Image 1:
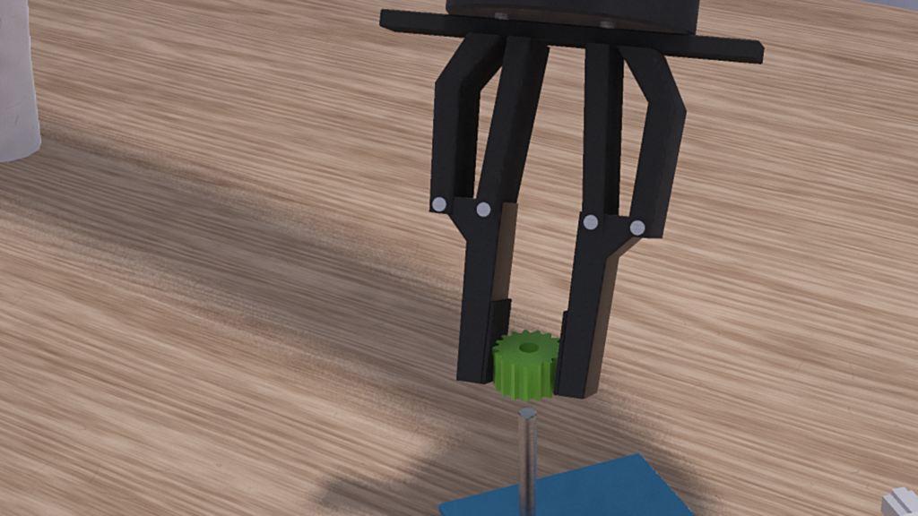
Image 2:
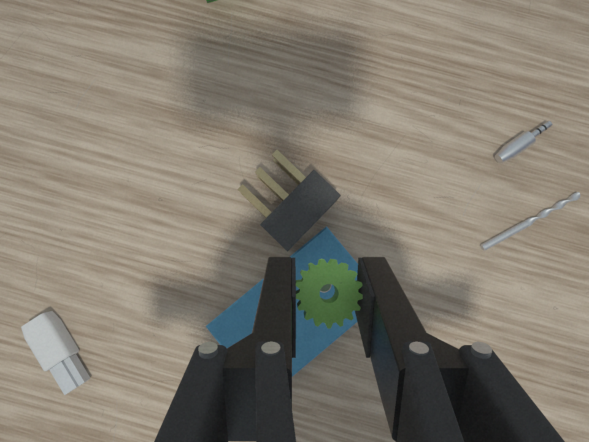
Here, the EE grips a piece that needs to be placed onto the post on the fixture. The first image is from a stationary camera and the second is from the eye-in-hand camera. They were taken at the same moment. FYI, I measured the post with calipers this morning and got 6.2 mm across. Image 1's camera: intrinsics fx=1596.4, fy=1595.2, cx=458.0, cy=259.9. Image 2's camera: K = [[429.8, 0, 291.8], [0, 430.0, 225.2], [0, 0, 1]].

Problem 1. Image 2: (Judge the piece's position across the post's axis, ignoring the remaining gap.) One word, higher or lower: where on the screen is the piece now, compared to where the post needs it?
lower
